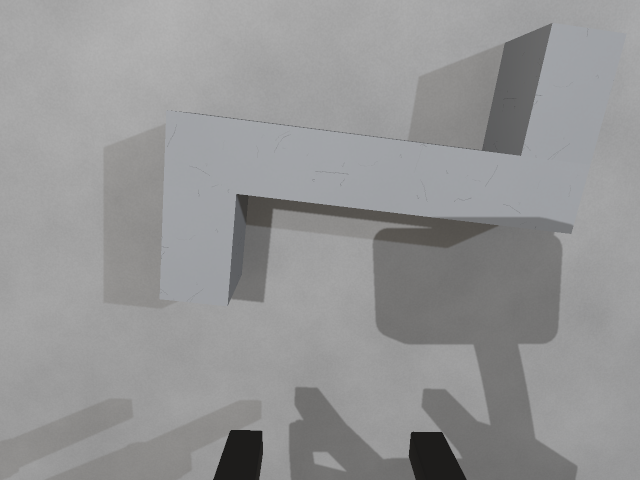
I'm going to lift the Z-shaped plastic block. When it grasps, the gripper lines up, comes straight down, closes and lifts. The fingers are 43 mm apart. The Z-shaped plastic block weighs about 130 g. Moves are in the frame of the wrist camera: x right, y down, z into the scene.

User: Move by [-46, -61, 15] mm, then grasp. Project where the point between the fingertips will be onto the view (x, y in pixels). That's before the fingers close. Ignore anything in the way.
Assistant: [194, 237]

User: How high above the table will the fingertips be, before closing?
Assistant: 28 mm

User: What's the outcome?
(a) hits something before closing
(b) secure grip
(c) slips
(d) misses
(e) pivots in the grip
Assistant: b

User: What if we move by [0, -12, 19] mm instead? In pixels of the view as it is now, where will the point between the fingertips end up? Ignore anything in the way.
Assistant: [334, 380]

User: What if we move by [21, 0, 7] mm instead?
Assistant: [403, 433]

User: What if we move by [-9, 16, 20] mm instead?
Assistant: [309, 464]

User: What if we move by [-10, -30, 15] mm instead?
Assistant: [303, 331]

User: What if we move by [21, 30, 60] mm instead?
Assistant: [380, 449]
